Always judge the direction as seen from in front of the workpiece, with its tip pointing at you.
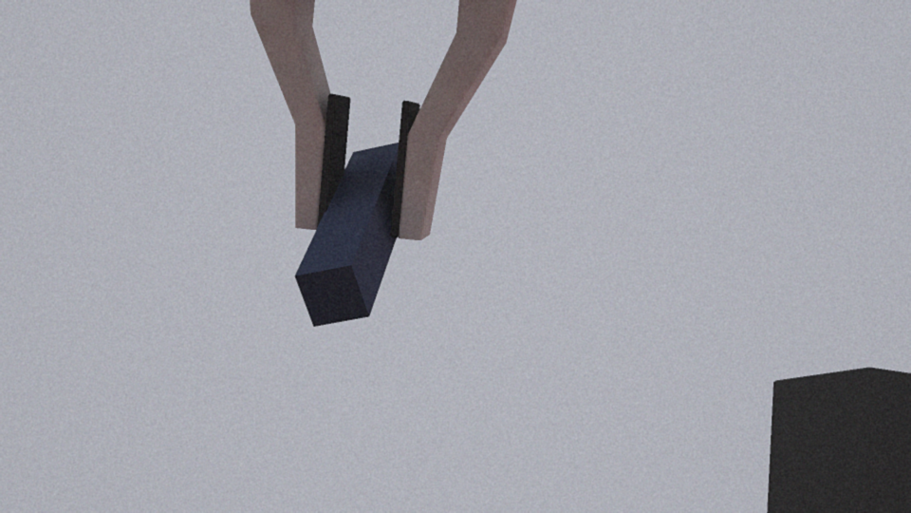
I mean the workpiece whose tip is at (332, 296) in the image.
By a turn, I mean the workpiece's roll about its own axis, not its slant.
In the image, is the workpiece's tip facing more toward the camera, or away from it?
Toward

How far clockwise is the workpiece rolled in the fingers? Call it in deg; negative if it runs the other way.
-18

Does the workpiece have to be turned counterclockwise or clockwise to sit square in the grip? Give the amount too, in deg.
18 degrees clockwise
